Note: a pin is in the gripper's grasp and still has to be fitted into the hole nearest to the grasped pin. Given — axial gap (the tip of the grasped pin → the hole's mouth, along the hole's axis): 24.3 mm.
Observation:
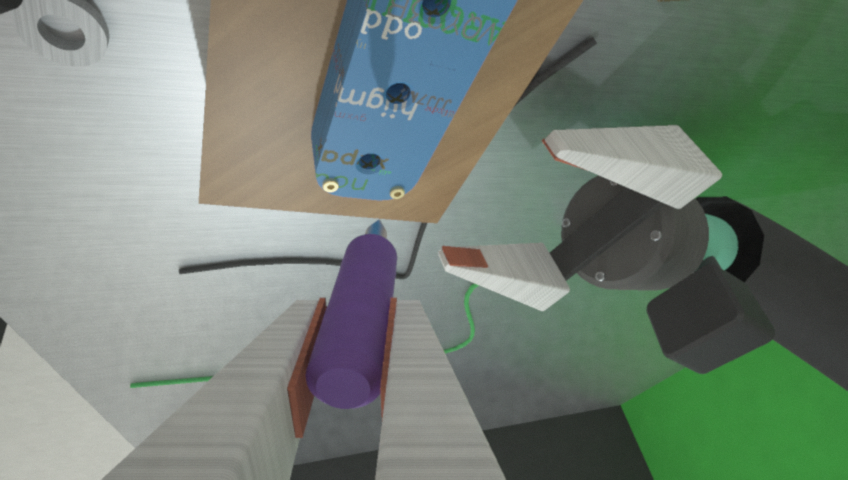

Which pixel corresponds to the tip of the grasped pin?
(379, 220)
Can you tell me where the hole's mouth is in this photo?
(370, 164)
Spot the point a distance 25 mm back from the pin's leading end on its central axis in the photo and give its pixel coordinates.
(369, 265)
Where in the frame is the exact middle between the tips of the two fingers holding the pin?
(360, 318)
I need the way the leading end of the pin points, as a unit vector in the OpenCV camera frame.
[0.00, -0.44, 0.90]
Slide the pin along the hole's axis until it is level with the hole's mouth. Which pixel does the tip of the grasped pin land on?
(365, 157)
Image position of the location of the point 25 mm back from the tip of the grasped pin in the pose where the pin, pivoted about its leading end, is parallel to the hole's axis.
(395, 301)
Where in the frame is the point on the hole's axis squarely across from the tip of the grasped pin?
(383, 226)
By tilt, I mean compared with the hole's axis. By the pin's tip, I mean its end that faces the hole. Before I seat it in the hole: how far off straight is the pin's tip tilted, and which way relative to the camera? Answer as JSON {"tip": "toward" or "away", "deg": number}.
{"tip": "away", "deg": 30}
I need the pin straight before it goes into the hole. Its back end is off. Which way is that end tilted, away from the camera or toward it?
Toward the camera.
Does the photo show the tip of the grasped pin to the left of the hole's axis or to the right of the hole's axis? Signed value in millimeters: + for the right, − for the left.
-0.9
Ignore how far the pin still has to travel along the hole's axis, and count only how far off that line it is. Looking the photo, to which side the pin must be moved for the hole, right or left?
Right
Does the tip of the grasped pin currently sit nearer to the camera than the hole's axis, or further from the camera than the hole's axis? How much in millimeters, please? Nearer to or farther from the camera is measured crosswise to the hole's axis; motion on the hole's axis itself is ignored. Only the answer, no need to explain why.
3.0 mm nearer
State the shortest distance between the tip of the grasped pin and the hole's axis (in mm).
3.1
